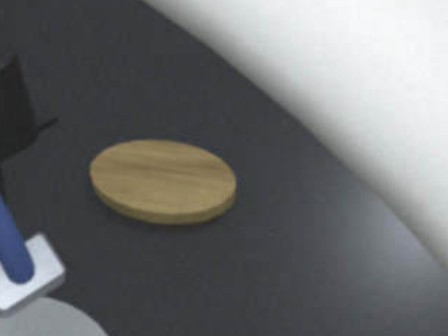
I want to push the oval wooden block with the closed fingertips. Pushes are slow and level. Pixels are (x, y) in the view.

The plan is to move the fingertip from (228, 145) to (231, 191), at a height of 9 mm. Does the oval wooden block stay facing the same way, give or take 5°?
No
